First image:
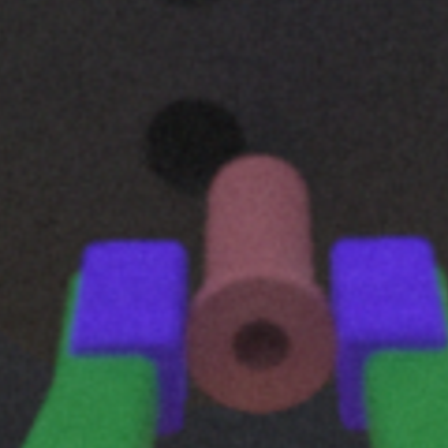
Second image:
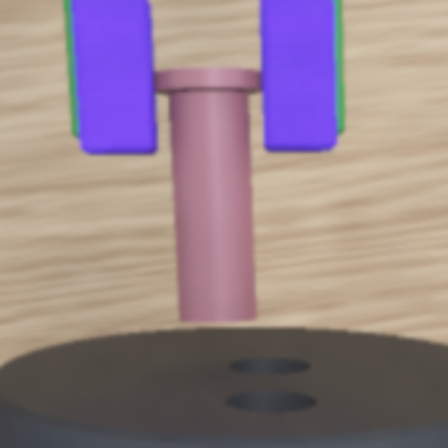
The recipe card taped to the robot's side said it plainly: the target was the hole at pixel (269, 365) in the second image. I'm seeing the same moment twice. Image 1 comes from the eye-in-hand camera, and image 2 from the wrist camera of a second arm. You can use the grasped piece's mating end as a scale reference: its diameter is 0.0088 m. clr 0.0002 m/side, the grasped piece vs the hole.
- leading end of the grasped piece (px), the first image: (258, 201)
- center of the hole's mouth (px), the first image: (195, 147)
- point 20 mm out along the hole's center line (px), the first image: (181, 220)
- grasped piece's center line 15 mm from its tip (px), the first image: (259, 277)
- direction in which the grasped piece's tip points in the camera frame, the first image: [-0.09, -0.46, 0.88]
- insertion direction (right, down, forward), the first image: [-0.06, -0.37, 0.93]
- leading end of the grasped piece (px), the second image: (218, 320)
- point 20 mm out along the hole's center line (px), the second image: (269, 182)
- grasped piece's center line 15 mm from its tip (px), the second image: (212, 184)
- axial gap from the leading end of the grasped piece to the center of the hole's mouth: 4 mm
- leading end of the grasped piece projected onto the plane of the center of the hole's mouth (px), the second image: (218, 359)
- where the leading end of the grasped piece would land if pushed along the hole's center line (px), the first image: (259, 186)

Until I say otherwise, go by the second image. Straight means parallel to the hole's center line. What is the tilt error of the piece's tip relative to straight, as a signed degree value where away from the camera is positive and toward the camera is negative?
-6°

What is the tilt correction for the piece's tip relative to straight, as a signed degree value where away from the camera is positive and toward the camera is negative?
+6°

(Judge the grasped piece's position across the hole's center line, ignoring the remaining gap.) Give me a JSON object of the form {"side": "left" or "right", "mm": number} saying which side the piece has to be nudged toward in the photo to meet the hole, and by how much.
{"side": "right", "mm": 6}

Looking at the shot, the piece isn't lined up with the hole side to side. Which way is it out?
Left

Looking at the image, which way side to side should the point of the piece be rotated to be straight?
Left

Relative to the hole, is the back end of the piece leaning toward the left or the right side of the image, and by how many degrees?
Toward the left side, 2 degrees

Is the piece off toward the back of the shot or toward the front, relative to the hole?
Toward the back

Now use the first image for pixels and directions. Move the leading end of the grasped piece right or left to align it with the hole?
left

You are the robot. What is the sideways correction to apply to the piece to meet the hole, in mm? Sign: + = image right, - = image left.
-6 mm
